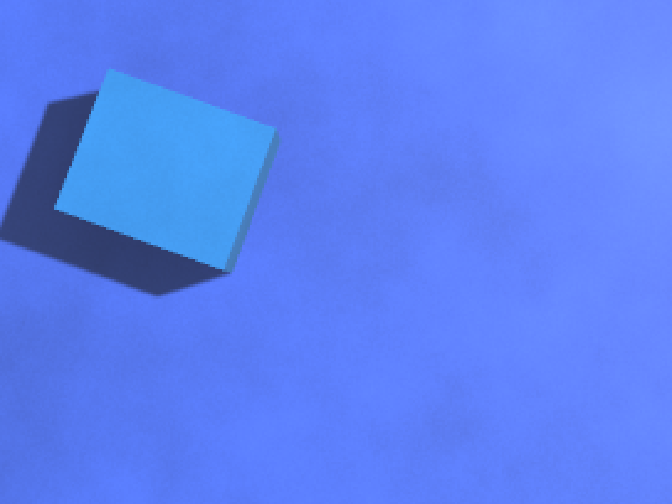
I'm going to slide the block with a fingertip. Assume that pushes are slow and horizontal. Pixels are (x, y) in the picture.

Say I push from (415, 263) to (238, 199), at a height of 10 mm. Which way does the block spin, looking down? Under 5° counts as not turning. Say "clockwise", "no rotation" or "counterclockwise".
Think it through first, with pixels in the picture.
In the picture, it goes mostly left.
The center of mass is at (172, 173).
The push's line passes through the center of mass.
Pushing left, through the center of mass, slides it with almost no turn.
Answer: no rotation
